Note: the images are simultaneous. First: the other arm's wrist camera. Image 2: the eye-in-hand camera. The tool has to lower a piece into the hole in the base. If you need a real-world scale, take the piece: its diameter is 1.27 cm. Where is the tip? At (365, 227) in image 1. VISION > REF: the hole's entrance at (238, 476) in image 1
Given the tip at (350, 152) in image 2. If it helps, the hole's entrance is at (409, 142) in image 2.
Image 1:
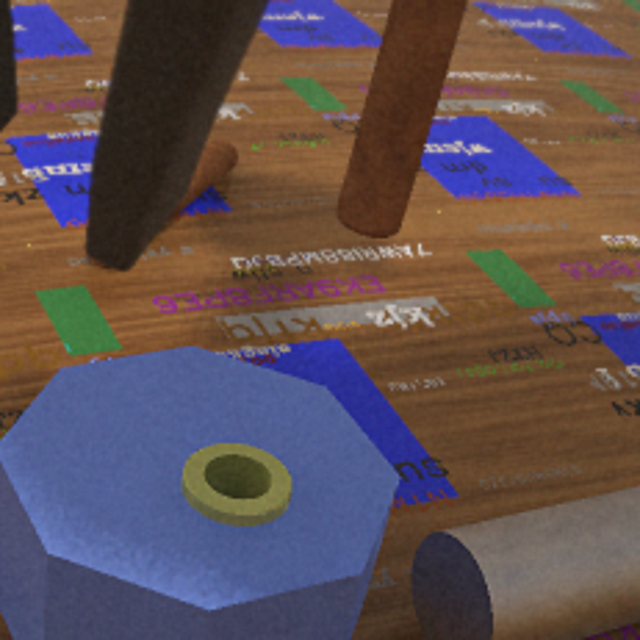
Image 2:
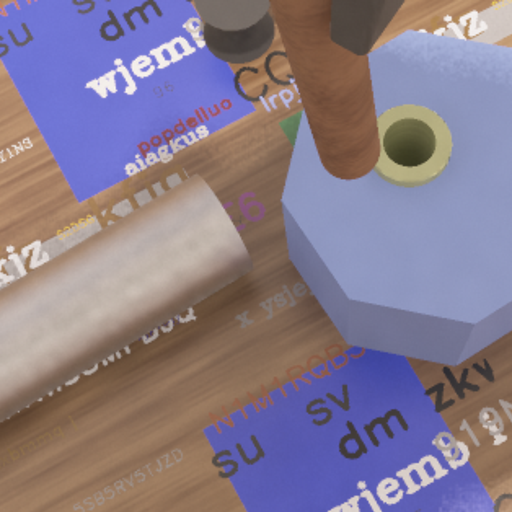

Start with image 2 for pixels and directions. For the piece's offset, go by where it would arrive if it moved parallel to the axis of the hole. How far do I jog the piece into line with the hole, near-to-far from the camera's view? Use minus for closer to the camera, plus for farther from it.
+27 mm
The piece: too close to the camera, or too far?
Too close
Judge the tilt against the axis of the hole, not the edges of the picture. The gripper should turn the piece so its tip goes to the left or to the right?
So the tip goes to the left.
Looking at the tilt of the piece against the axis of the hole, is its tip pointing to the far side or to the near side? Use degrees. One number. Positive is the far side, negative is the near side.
7
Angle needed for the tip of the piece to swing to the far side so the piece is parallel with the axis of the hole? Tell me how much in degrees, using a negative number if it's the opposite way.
-7
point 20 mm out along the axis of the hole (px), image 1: (252, 394)
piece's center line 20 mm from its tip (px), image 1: (393, 131)
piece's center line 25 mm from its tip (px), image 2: (339, 104)
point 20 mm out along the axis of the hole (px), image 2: (415, 103)
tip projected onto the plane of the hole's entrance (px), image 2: (348, 235)
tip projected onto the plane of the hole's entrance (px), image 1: (325, 416)
